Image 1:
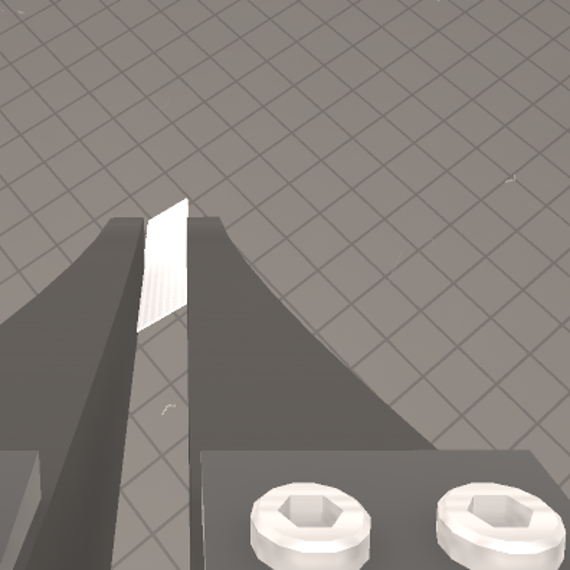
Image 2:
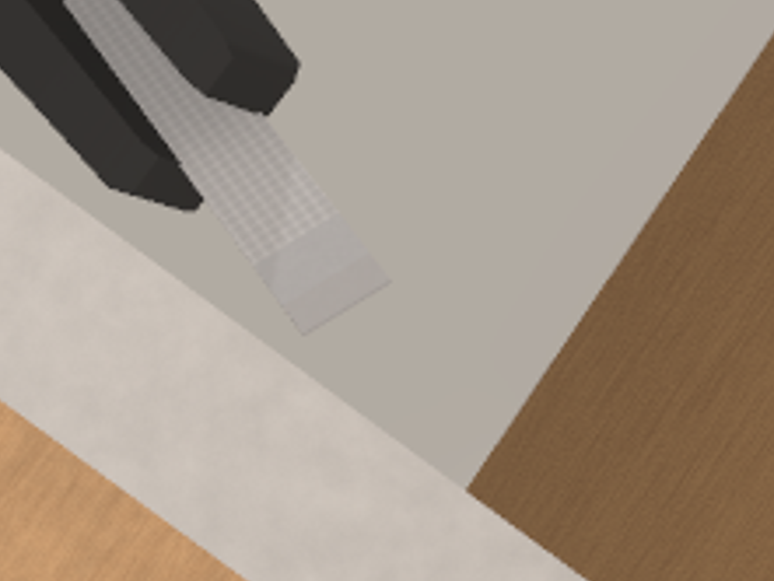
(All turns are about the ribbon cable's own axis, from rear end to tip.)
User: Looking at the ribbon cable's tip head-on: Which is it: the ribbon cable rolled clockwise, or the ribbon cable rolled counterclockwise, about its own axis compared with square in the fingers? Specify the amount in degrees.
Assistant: Clockwise, 31 degrees
